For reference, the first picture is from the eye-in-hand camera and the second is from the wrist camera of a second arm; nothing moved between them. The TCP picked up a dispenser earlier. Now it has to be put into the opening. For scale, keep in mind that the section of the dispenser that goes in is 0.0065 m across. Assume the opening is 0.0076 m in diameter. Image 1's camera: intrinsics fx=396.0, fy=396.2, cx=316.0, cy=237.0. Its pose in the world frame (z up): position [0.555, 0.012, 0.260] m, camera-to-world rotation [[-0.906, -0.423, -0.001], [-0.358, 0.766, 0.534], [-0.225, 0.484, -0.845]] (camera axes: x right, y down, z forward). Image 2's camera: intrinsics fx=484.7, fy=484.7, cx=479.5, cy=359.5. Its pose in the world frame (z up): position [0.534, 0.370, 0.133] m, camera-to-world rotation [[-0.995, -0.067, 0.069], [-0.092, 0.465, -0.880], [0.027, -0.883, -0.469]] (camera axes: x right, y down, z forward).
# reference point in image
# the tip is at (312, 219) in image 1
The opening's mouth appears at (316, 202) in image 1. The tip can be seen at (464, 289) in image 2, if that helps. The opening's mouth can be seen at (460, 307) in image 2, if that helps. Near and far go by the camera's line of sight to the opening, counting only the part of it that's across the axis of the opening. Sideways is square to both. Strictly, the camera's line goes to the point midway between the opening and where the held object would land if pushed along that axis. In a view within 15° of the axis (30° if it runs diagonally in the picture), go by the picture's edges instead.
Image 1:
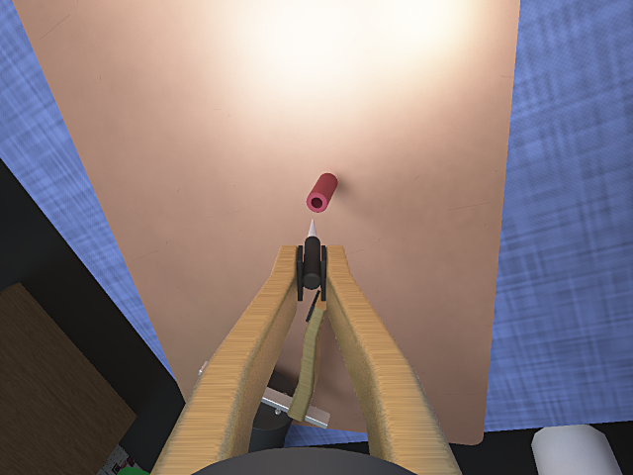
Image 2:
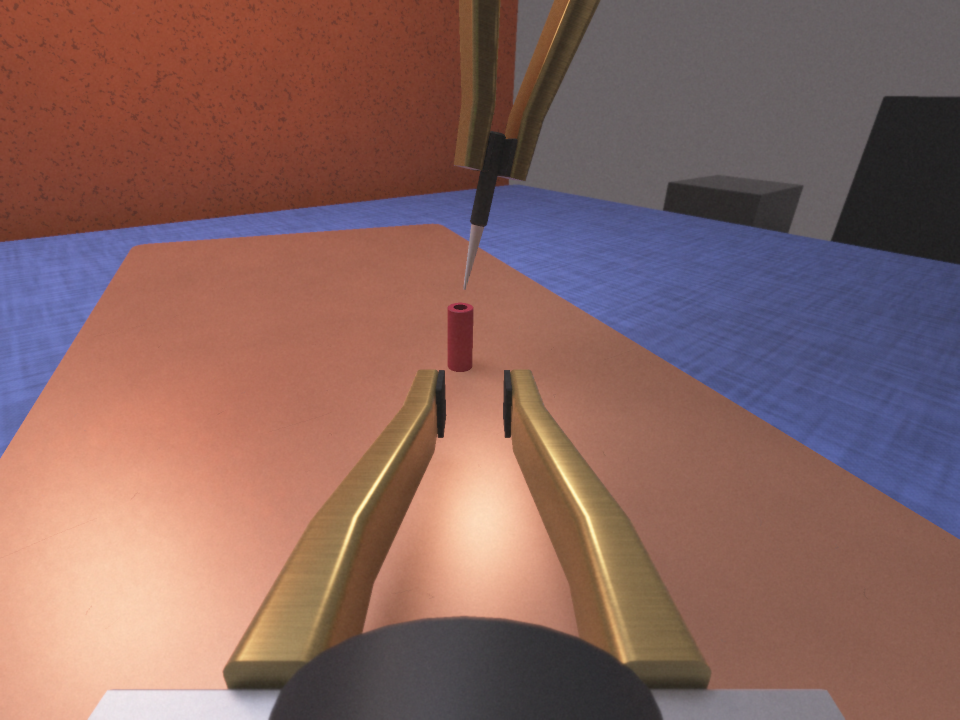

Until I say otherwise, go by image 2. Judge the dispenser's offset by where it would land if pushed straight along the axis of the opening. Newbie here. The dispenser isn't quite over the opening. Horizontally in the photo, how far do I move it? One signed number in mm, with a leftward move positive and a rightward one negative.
+1.9 mm
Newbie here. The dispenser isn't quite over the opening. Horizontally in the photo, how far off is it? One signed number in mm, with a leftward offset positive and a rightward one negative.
-1.9 mm
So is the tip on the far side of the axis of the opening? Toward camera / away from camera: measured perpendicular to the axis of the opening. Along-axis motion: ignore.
no
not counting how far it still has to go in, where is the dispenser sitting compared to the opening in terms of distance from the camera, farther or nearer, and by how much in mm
nearer, 5.8 mm
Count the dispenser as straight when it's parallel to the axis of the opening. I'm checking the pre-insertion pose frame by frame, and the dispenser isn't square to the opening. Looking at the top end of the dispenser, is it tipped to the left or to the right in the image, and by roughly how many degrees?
To the right, about 11°
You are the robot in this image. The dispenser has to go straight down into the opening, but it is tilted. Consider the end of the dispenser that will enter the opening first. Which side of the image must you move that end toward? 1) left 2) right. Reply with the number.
2
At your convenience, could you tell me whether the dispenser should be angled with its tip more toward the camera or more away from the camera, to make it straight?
Away
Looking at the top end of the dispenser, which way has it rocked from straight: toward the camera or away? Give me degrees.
Away from the camera, 9°
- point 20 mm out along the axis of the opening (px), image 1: (309, 216)
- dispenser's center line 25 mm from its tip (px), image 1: (312, 236)
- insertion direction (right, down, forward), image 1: [0.23, -0.48, 0.85]
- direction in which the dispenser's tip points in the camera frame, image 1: [0.00, -0.42, 0.91]
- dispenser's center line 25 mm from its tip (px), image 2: (474, 240)
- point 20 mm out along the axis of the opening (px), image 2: (460, 270)
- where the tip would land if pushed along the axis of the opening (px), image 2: (464, 311)
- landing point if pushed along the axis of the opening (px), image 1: (317, 211)
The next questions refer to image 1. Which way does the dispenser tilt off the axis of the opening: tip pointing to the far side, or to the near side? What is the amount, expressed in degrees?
far side, 10°
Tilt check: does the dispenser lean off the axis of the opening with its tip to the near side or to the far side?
far side
